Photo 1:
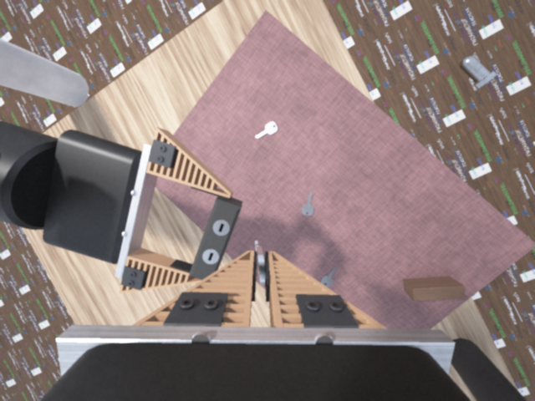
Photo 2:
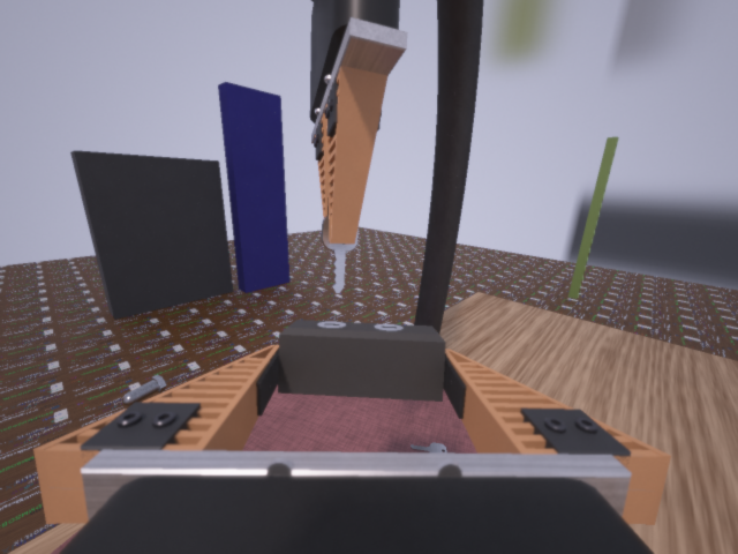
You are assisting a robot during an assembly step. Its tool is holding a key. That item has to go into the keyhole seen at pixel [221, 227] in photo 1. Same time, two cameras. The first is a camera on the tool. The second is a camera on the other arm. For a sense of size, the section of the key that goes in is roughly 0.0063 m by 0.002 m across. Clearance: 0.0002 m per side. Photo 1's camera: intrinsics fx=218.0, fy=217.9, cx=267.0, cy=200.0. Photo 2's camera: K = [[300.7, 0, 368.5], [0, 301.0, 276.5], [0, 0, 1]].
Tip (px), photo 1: [256, 242]
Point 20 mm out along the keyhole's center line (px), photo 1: [217, 237]
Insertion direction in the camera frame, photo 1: [-0.07, -0.19, 0.98]
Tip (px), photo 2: [337, 292]
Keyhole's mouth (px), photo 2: [331, 324]
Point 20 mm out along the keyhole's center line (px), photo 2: [333, 278]
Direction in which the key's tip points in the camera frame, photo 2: [-0.05, 1.00, 0.00]
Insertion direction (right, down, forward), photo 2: [-0.04, 1.00, 0.06]
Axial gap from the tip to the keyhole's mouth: 10.6 mm
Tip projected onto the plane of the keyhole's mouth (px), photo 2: [336, 313]
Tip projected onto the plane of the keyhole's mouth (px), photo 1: [255, 237]

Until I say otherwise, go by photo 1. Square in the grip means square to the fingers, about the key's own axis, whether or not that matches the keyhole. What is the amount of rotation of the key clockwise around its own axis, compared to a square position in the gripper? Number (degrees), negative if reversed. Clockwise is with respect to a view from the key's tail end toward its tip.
-6

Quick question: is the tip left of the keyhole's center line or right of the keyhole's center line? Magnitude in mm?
Right, 26.7 mm

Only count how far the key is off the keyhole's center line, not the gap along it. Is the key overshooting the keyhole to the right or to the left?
right

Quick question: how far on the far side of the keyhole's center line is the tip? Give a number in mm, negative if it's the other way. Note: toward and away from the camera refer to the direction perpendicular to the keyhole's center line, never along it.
3.6

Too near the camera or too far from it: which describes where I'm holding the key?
Too far from it.

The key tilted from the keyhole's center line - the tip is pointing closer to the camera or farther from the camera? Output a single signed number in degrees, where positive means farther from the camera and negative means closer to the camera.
-1

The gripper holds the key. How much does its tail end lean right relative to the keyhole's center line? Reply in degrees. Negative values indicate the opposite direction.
4

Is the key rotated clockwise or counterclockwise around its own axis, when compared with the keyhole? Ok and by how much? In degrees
Counterclockwise, 25 degrees

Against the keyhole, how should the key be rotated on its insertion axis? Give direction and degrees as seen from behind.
Clockwise 25°

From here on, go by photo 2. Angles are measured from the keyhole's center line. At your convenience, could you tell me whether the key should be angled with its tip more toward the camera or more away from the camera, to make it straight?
Away

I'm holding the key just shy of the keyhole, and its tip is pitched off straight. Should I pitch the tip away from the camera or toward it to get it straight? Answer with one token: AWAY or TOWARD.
AWAY

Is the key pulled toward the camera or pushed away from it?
pushed
